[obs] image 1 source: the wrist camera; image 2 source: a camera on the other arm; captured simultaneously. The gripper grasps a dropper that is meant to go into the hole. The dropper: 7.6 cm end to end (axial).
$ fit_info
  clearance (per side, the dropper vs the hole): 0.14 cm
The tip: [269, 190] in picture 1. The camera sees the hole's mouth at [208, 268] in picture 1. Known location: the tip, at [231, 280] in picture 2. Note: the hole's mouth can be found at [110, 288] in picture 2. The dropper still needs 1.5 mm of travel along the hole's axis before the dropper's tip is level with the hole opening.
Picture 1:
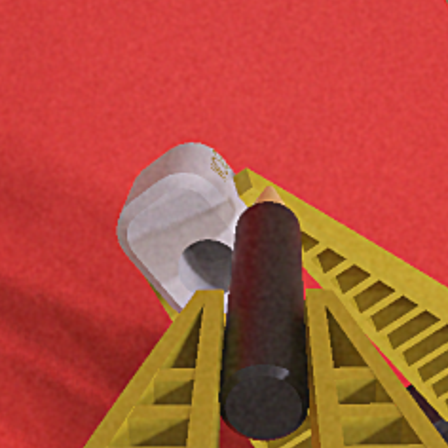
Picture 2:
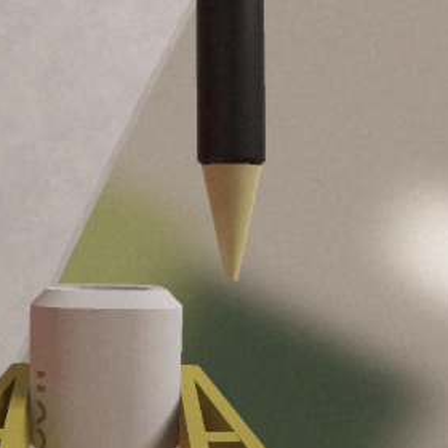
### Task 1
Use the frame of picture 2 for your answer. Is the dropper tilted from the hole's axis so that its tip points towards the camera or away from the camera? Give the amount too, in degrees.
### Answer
1° away
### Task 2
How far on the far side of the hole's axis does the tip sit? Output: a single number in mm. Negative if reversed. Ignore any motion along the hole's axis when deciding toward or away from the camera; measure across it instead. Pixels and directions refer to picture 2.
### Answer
+8.3
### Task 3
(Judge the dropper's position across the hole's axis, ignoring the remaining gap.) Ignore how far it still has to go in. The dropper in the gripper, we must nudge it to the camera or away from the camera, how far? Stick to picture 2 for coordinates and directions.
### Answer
To the camera, 8.3 mm.
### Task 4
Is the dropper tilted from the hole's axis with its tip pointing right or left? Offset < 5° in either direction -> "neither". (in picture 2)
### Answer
neither
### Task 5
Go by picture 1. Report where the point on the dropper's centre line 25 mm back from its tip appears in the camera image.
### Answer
[267, 241]
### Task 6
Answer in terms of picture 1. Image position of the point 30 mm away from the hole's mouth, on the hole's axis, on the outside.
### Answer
[200, 336]
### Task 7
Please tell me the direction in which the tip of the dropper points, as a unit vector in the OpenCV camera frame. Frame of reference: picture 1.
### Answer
[-0.09, -0.52, 0.85]
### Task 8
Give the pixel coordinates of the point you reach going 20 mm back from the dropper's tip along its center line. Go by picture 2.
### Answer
[231, 163]
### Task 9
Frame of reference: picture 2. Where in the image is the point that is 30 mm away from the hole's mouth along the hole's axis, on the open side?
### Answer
[115, 102]
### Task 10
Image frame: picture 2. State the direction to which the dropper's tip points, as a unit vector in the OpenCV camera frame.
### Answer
[0.00, 0.98, 0.20]
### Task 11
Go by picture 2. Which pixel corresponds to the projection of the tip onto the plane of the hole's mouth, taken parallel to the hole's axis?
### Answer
[230, 289]
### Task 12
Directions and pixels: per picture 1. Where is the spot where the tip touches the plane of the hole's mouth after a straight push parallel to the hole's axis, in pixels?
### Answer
[269, 188]
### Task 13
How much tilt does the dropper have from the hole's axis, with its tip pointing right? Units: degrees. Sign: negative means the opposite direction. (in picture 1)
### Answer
+1
